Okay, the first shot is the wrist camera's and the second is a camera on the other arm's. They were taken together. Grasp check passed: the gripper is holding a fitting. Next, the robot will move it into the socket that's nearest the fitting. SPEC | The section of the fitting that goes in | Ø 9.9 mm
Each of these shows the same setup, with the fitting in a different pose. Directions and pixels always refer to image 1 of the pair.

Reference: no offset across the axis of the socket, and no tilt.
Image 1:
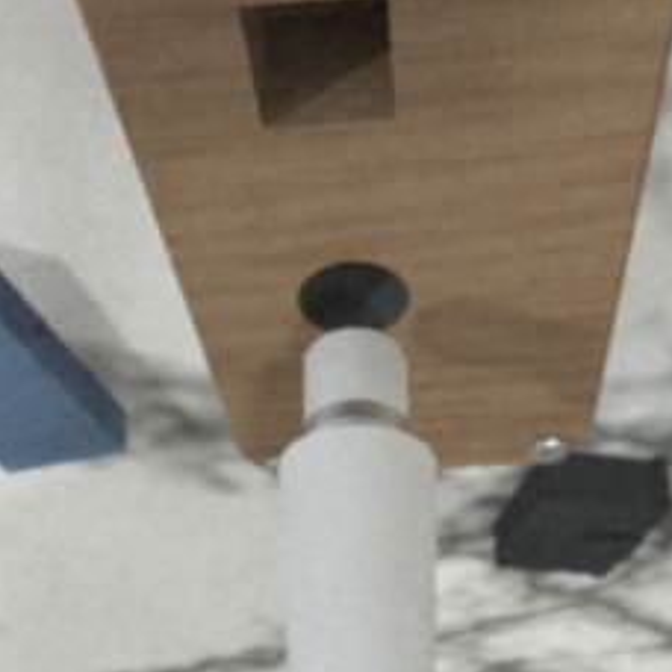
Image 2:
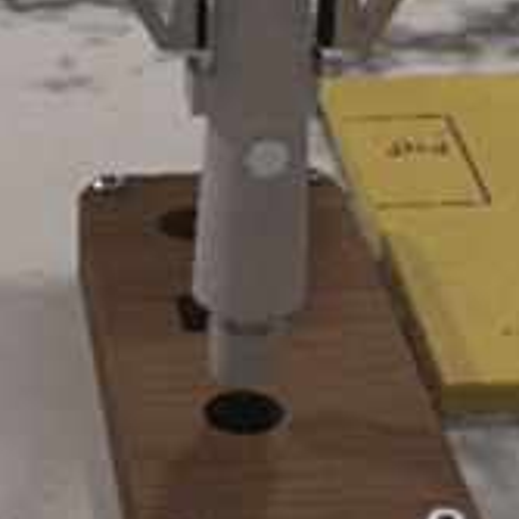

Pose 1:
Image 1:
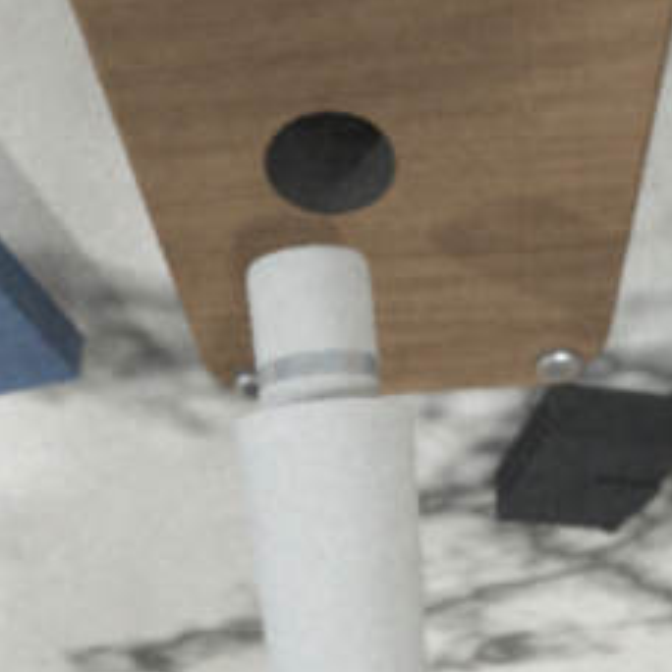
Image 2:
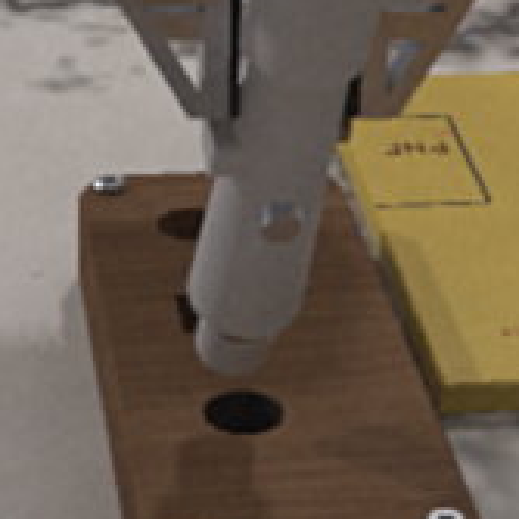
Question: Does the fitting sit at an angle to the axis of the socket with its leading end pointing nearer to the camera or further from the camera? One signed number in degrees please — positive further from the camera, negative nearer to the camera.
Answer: -22.8
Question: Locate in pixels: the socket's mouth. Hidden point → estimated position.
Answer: (330, 165)

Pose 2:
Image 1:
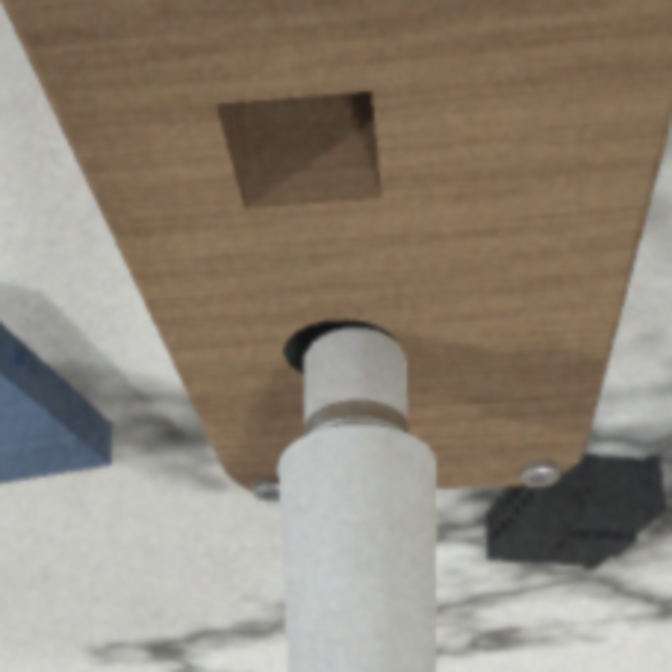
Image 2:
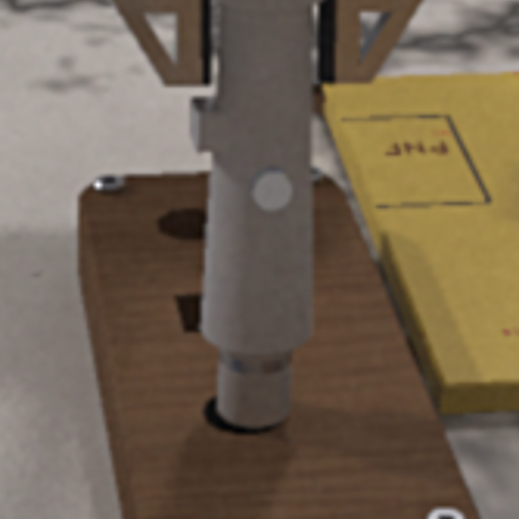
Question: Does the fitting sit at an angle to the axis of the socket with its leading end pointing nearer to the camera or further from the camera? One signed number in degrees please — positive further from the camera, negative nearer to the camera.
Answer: 5.3
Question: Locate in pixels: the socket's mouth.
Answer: (340, 351)

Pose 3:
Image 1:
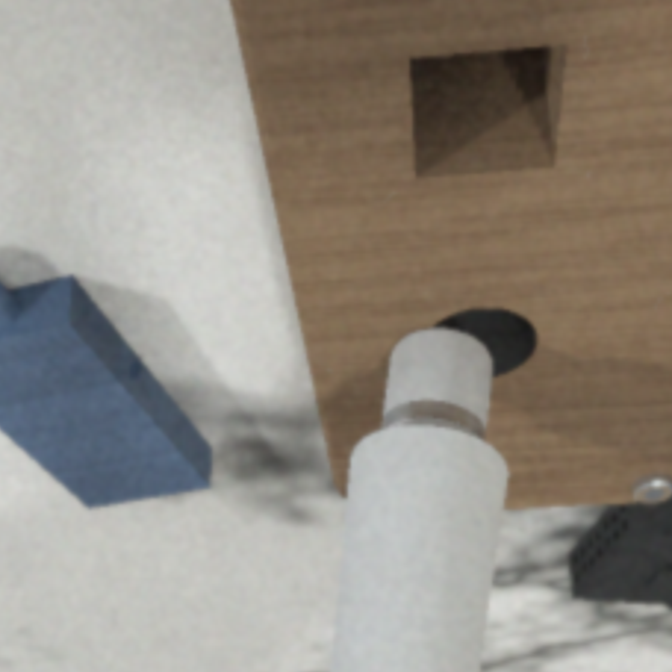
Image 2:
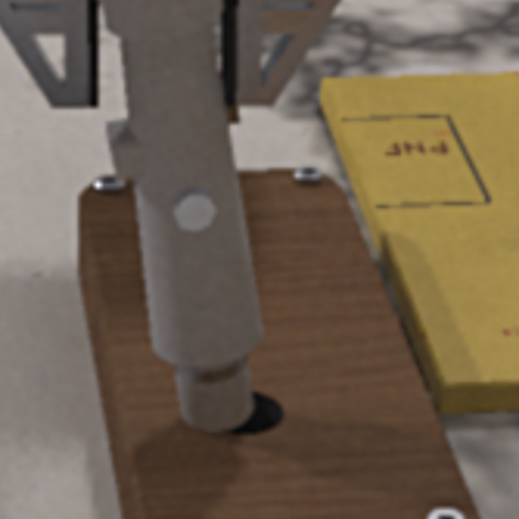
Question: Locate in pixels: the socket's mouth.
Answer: (479, 345)

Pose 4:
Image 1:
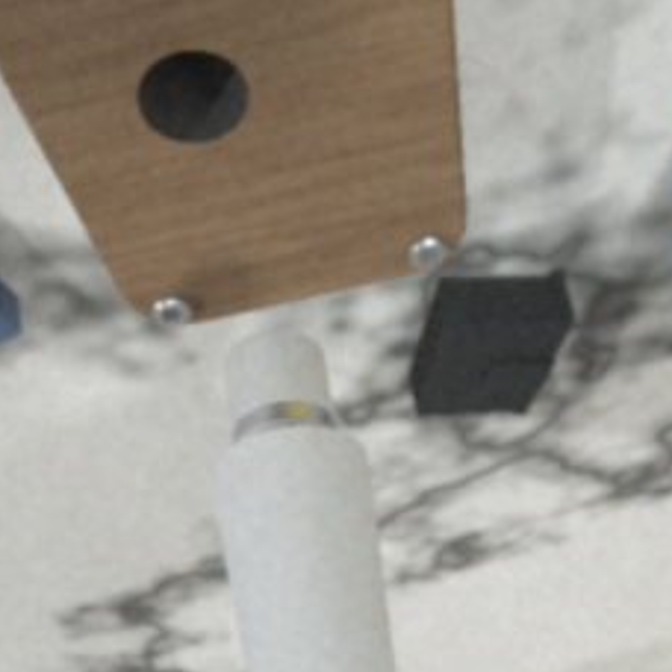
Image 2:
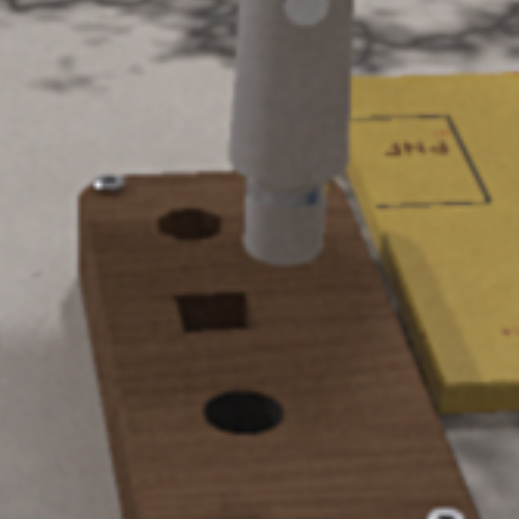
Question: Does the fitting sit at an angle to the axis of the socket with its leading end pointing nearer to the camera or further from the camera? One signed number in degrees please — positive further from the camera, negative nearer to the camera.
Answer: 0.0
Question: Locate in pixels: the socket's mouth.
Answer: (193, 98)

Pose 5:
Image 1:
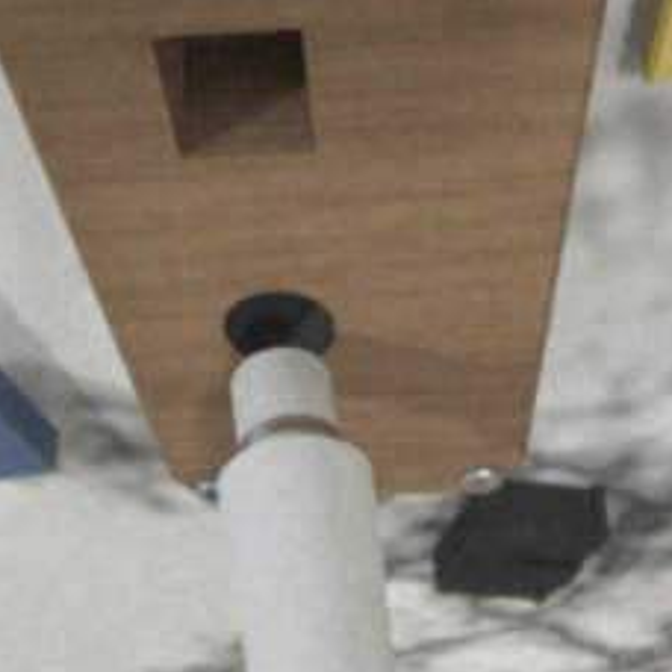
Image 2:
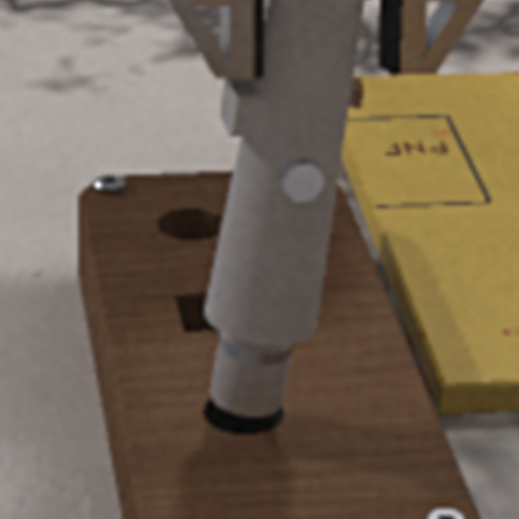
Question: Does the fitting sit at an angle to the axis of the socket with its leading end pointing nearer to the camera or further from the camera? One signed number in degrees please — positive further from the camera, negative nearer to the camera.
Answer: 3.4
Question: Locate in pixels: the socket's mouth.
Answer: (279, 329)
